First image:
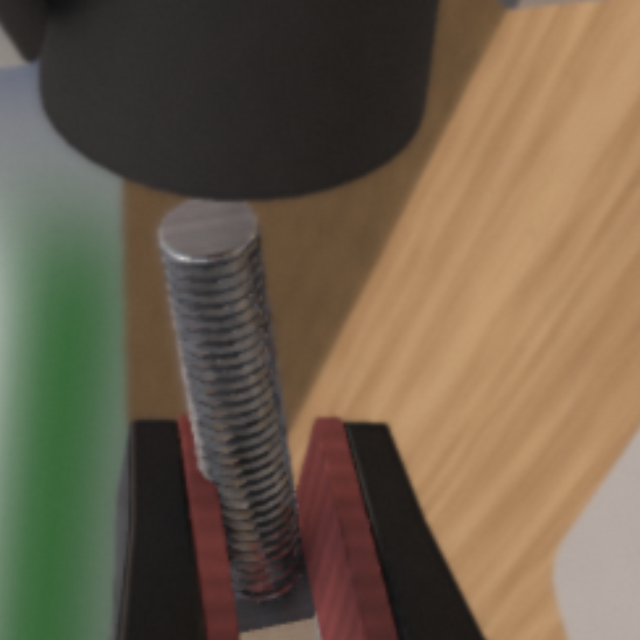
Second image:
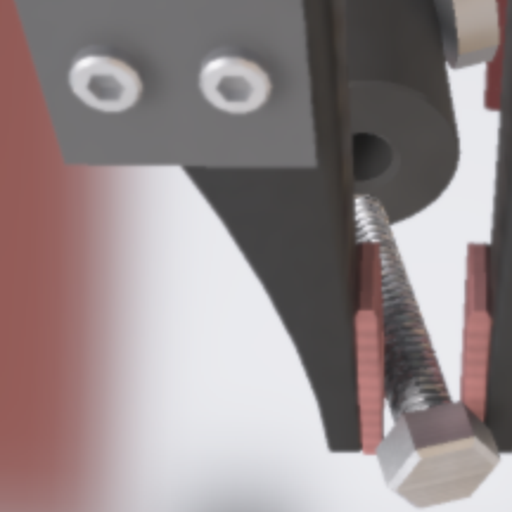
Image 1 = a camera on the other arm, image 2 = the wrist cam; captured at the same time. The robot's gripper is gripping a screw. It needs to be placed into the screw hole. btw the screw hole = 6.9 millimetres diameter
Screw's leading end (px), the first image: (207, 224)
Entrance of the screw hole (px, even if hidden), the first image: (233, 88)
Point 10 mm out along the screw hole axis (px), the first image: (225, 230)
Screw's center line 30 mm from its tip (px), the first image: (262, 575)
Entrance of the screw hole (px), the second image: (361, 162)
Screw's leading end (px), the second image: (355, 214)
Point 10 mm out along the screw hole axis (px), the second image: (369, 232)
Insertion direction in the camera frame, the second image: [-0.11, -0.85, 0.51]
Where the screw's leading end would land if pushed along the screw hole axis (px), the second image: (348, 154)
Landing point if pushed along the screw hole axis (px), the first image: (213, 101)
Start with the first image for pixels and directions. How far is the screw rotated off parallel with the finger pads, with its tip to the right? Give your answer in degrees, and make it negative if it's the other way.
-16
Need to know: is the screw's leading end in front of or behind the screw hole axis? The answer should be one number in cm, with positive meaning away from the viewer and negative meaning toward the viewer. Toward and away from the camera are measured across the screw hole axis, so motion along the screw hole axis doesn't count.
-0.14
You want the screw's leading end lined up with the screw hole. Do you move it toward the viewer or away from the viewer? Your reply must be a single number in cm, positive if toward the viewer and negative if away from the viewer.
-0.14
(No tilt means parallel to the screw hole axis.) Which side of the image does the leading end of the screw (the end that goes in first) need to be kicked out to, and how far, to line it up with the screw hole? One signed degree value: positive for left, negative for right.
-9°
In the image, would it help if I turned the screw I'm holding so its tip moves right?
Yes
